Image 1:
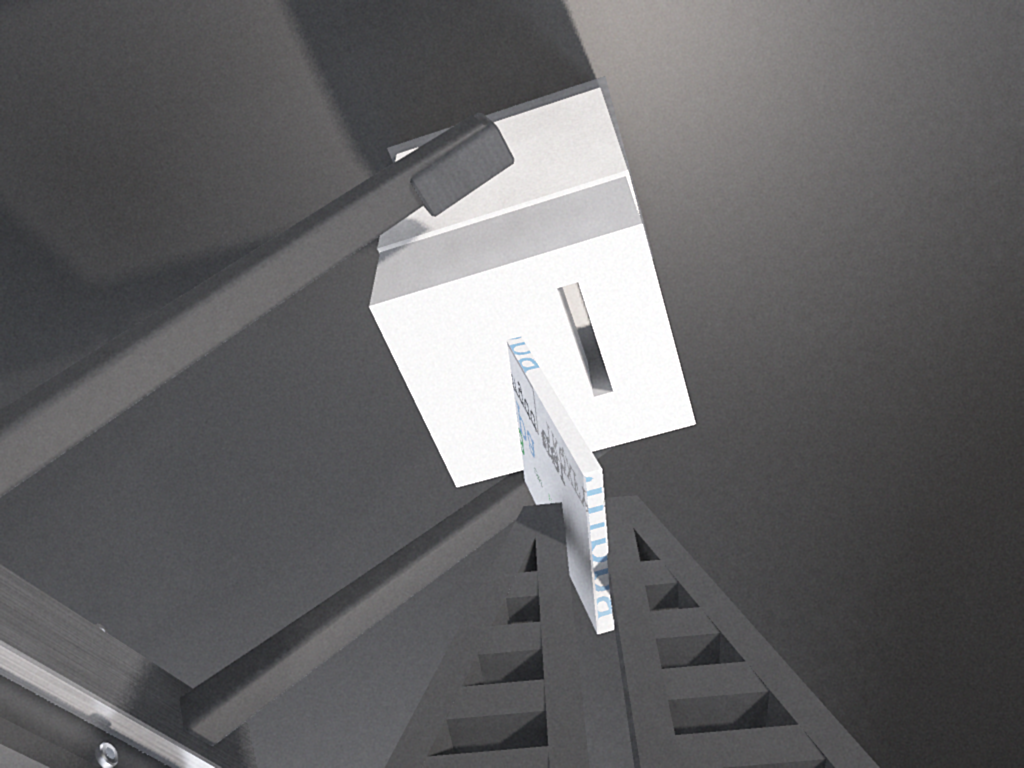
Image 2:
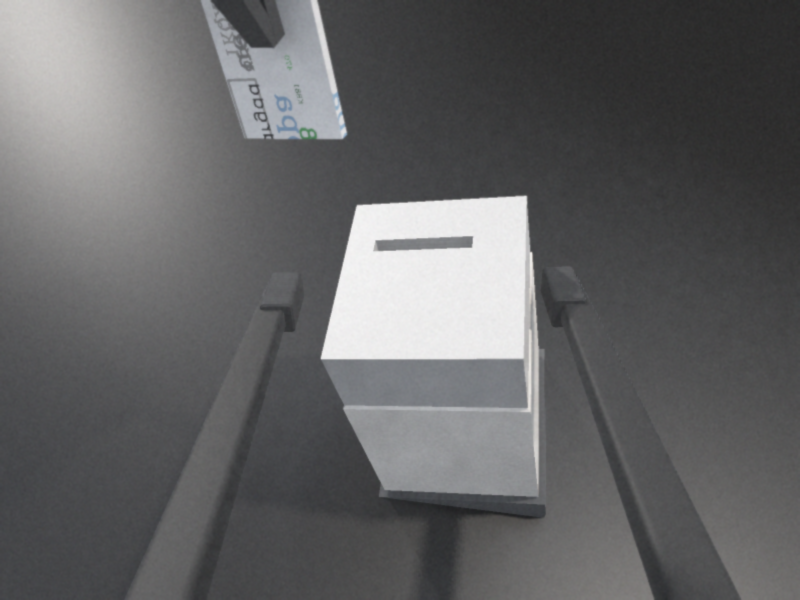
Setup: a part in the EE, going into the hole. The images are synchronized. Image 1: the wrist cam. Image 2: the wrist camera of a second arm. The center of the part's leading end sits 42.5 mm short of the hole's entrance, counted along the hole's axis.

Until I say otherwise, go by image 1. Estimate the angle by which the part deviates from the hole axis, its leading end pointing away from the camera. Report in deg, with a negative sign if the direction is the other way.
+3
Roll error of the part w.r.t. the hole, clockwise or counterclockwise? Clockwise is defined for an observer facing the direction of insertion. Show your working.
Across its leading end, its midline runs from (515, 412) to (530, 409)
Matched to the hole, that would run from (516, 414) to (529, 408)
So it's rolled about 12° clockwise
=> Clockwise
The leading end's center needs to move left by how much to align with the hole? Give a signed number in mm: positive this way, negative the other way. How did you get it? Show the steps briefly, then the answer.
Leading end at (522, 411), hole at (586, 342)
Gap along the axis ≈ 42.5 mm
Pushed straight in, it lands at (514, 268)
Its miss has a component of 62.5 px left
Scale that way ≈ 5.44 px/mm
Offset = 62.5 / 5.44 = 11.5 mm
=> -11.5
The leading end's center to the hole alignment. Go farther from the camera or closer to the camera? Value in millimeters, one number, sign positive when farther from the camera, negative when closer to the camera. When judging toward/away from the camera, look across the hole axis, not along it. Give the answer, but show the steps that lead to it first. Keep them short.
Image 1: leading end at (522, 411), hole at (586, 342)
Image 2: leading end at (294, 137), hole at (422, 243)
Let g be the gap along the axis, d the offset away from image 1's camera, and s the offset to the right in image 1
s ≈ -11.5 mm
In image 1 it looks 8.1 mm out along the axis: 0.55 g + 0.83 d + 0.05 s = 8.1
In image 2 it looks 28.2 mm out along the axis: 0.7 g - 0.32 d + 0.64 s = 28.2
Solving: g = 42.7 mm, d = -17.8 mm
=> +17.8
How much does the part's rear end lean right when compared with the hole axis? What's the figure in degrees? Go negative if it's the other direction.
+14
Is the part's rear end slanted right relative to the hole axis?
Yes
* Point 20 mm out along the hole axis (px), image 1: (597, 405)
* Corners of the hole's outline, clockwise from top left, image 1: (556, 288), (578, 281), (614, 391), (593, 397)
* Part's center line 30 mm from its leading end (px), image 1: (594, 546)
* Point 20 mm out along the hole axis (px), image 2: (408, 185)
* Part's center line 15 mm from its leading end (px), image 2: (275, 65)
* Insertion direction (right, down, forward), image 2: [0.19, 0.62, 0.76]
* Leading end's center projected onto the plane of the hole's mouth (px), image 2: (345, 269)
